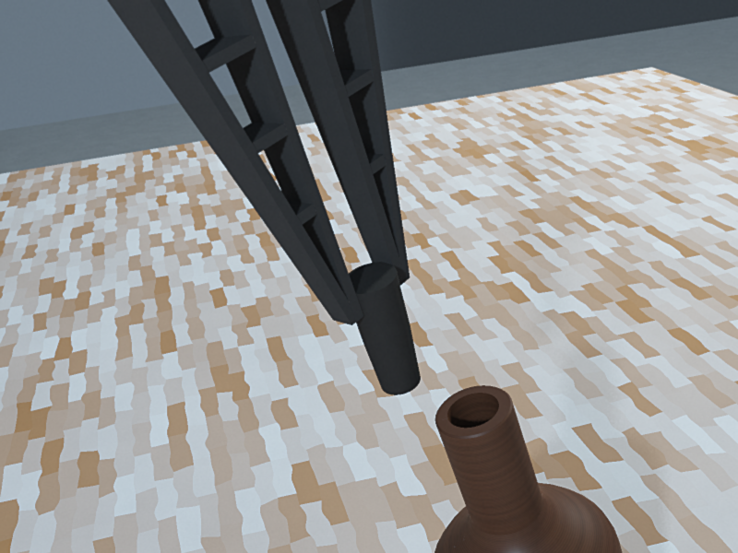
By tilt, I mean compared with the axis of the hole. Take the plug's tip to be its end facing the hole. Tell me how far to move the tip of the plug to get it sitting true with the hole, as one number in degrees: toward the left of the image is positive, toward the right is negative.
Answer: -3.5°

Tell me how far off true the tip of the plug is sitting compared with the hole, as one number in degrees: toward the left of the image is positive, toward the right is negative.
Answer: 3.5°

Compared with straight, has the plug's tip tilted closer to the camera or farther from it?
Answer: Farther from the camera.

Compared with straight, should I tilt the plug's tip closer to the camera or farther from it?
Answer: Closer to the camera.

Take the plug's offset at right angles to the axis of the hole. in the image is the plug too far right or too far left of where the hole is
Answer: too far left

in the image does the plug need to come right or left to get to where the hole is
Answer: right

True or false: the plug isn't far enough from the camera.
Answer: False

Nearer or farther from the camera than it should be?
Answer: farther

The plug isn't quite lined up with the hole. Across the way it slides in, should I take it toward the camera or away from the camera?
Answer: toward
